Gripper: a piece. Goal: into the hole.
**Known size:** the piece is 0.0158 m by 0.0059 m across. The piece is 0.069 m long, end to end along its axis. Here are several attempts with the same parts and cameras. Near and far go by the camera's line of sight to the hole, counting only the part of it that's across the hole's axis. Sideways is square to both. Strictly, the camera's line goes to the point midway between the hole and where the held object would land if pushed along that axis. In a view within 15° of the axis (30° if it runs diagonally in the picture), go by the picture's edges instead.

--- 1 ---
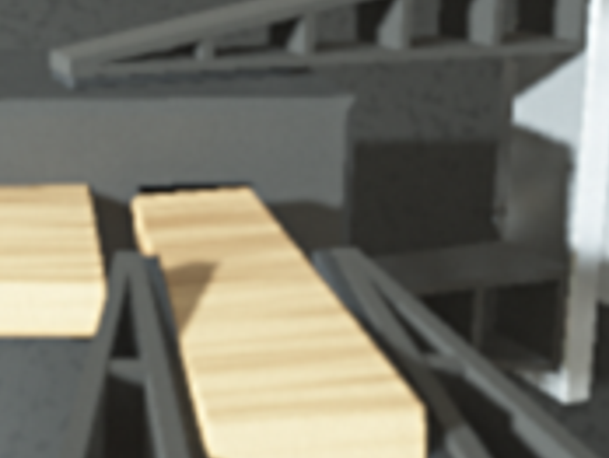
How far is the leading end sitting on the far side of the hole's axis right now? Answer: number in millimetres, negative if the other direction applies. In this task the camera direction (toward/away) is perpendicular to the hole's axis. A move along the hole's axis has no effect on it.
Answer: -1.7

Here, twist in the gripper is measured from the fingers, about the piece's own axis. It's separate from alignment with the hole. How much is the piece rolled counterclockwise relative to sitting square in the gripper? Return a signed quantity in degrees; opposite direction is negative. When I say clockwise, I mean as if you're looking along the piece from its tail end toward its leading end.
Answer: 4

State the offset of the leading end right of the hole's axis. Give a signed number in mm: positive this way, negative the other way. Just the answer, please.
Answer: -0.8

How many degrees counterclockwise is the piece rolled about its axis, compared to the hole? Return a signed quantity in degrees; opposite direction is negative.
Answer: 4
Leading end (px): (192, 214)

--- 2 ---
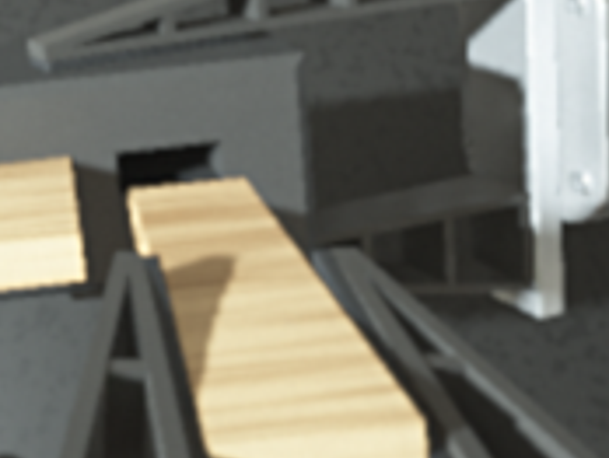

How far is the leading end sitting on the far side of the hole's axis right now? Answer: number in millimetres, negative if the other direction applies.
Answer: -0.6

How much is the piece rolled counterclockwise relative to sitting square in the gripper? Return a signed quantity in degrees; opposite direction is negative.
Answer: 6

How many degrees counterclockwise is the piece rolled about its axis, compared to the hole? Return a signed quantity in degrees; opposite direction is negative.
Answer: 0
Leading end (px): (189, 205)

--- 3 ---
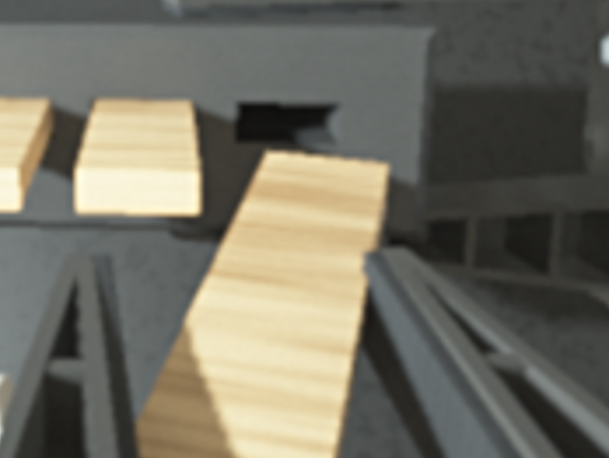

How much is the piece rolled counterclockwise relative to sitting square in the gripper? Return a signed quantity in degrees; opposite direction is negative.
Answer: 1

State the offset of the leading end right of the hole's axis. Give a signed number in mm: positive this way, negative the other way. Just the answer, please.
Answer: 1.5

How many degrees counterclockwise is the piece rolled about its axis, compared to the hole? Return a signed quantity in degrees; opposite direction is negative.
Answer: 0
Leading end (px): (325, 178)

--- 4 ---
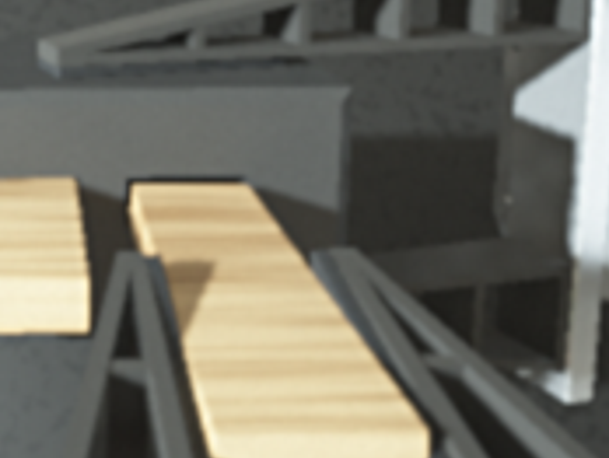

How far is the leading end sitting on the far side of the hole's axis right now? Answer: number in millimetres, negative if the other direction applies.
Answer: 0.0

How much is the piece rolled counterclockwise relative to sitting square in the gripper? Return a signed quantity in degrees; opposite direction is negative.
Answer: 0

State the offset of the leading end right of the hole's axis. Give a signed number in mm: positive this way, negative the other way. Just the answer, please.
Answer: 0.0

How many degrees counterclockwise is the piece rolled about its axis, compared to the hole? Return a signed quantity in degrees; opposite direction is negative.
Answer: 0
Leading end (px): (188, 205)

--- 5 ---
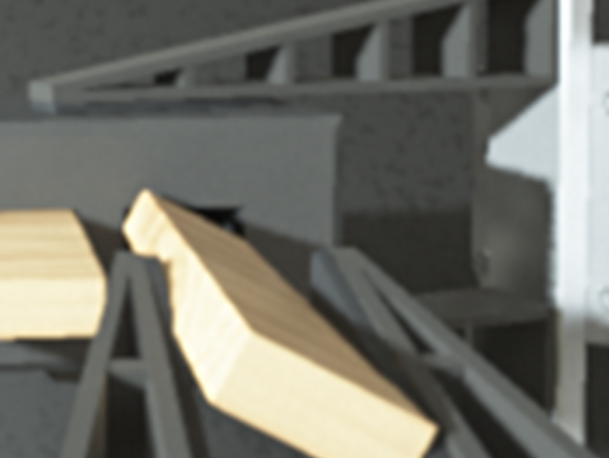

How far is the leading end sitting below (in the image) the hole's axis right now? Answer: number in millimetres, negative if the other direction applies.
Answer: 0.1

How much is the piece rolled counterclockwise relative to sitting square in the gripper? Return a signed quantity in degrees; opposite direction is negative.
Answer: -28

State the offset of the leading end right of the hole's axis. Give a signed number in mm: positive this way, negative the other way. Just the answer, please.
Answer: -0.4

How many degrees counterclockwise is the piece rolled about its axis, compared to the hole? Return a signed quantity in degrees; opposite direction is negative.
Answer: -28
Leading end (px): (185, 235)

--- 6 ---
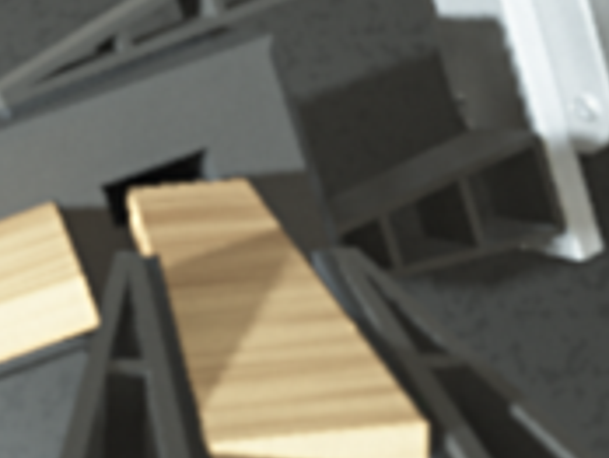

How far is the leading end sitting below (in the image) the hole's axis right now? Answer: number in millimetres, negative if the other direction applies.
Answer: 0.6

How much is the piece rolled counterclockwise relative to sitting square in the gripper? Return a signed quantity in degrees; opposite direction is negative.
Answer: 5

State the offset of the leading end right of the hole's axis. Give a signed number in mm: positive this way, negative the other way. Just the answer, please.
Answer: 2.1

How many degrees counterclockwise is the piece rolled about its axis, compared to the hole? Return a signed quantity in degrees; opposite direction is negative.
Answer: -13
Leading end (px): (189, 205)

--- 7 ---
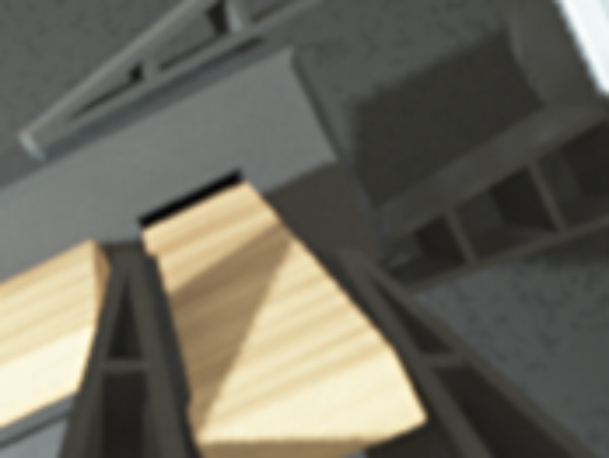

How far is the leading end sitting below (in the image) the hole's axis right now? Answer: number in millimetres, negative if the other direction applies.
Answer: 0.2

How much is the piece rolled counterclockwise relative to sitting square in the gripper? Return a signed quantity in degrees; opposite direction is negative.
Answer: 26

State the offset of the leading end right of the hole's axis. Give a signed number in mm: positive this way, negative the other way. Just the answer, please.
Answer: 0.1

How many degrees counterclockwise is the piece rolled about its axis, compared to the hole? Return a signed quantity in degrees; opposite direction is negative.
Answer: 0
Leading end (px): (204, 227)

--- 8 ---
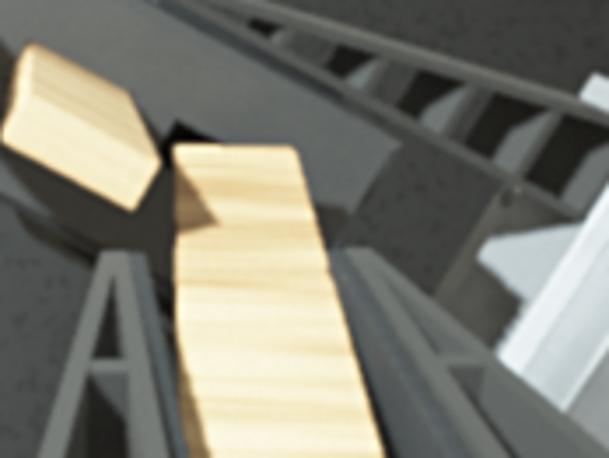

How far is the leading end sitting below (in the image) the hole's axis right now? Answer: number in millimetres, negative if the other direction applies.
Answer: -1.7

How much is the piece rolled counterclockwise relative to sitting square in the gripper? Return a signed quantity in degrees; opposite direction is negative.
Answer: 1

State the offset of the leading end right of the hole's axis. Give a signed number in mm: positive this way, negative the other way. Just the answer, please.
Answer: 1.4

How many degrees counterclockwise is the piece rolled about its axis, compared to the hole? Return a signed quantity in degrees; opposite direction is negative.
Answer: 29
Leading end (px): (233, 167)
